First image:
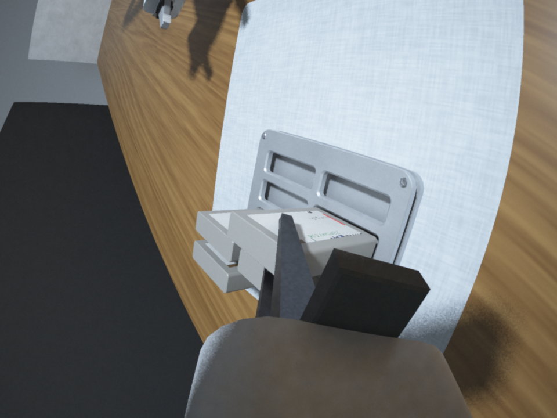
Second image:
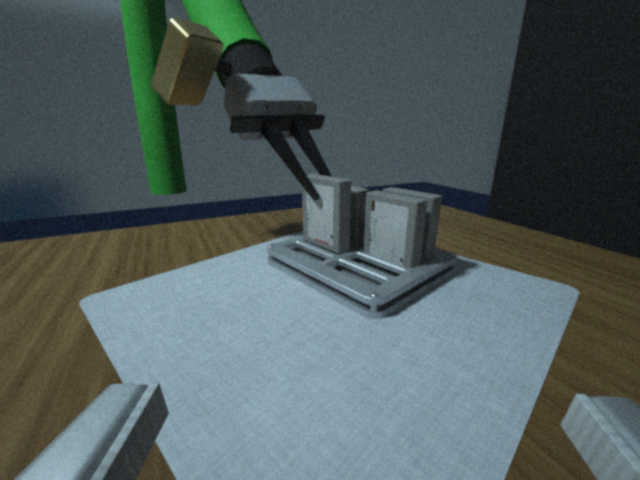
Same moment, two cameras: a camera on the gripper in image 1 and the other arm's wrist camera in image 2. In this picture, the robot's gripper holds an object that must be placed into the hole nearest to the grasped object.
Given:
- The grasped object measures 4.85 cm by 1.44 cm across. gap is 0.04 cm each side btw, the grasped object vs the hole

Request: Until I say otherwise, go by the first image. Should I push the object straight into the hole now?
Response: Yes. It's lined up and straight, so slide it straight in.
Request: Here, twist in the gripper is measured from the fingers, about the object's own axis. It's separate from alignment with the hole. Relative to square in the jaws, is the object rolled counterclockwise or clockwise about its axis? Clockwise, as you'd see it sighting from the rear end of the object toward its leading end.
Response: Counterclockwise
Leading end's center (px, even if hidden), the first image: (341, 232)
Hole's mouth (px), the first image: (341, 232)
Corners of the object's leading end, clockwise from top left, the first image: (315, 207), (377, 238), (369, 261), (310, 227)
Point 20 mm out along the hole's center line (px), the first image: (317, 235)
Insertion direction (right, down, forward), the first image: [0.77, -0.04, 0.64]
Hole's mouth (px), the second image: (325, 244)
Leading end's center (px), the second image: (325, 244)
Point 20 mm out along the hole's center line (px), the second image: (325, 223)
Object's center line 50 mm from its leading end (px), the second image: (325, 190)
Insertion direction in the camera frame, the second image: [0.00, 0.94, 0.34]
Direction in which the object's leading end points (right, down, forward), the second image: [0.00, 0.94, 0.34]
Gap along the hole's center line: 0.2 mm
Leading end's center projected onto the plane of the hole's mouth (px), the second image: (325, 244)
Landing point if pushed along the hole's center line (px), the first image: (341, 232)
